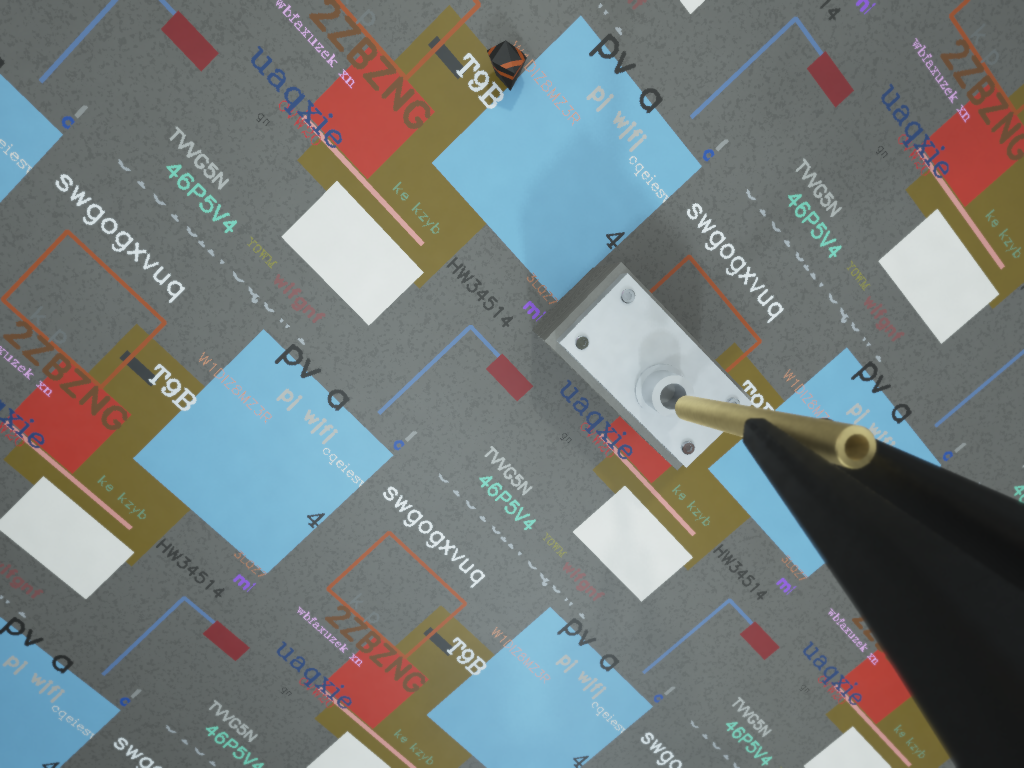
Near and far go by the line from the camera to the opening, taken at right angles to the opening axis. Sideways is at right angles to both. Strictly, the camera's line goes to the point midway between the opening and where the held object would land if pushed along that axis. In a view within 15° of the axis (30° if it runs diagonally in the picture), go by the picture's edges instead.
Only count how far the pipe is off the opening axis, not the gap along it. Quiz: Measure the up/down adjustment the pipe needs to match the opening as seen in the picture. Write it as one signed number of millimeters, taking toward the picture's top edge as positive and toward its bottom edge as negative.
+1.0 mm
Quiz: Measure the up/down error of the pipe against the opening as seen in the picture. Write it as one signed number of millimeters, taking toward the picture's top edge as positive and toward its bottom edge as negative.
-1.0 mm
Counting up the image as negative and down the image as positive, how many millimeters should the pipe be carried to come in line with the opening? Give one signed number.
-1.0 mm
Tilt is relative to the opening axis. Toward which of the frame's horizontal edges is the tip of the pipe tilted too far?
Toward the bottom edge
